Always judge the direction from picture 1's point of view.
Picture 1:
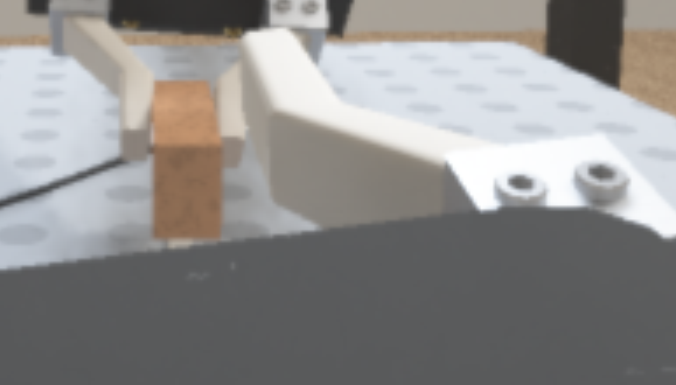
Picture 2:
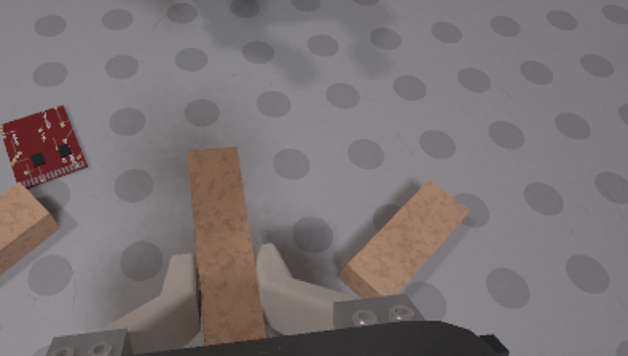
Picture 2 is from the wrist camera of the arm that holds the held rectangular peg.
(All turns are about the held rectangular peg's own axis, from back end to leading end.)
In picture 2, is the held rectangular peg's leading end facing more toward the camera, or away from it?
Away
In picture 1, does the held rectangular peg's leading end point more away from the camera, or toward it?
Toward
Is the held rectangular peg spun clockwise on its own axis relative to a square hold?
No
